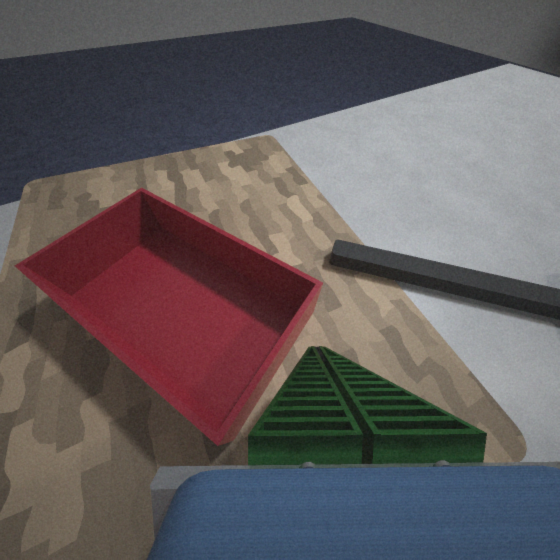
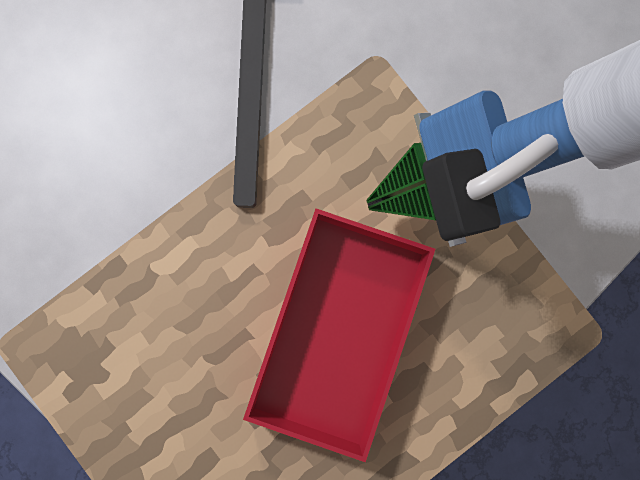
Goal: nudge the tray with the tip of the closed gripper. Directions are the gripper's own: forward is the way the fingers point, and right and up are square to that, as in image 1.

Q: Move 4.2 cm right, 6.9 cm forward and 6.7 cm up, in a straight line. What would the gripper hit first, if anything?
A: Nothing

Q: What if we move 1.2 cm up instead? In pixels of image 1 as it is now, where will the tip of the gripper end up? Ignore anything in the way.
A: [316, 339]

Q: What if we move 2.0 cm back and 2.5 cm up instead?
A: [324, 331]

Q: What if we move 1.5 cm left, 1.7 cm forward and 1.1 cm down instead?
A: [290, 362]

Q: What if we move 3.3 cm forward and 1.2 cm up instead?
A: [309, 322]
